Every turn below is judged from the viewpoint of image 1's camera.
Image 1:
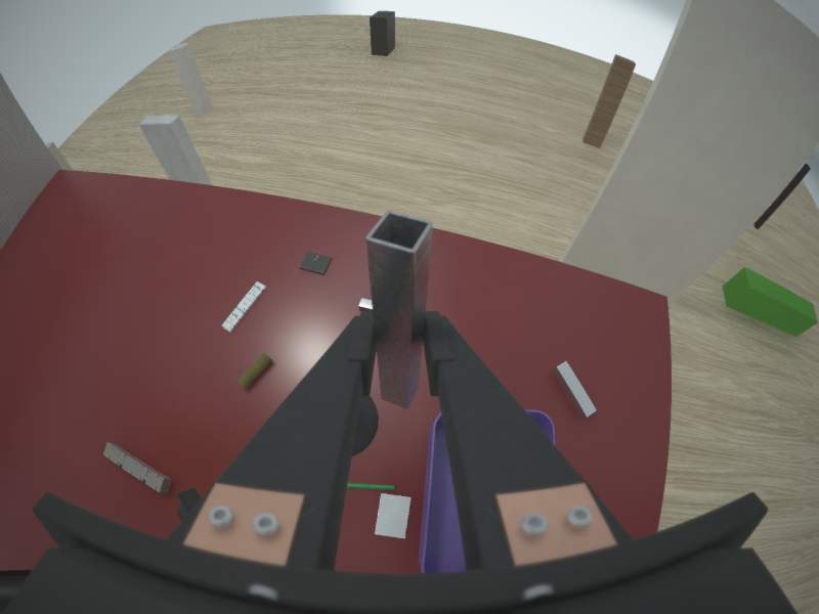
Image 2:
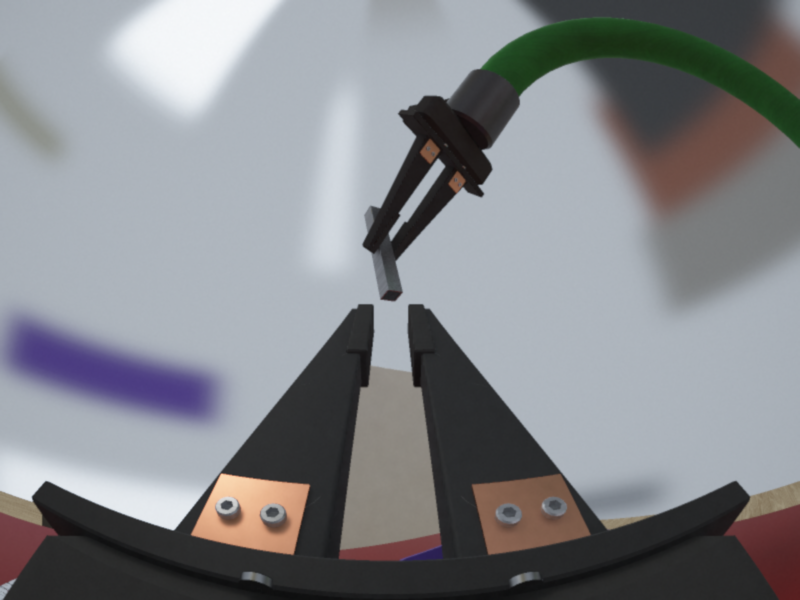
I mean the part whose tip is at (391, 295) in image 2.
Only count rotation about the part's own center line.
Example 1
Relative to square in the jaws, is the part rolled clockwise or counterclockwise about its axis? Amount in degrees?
24 degrees clockwise

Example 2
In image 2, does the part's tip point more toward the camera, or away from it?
Toward

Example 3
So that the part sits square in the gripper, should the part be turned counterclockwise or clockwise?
Counterclockwise
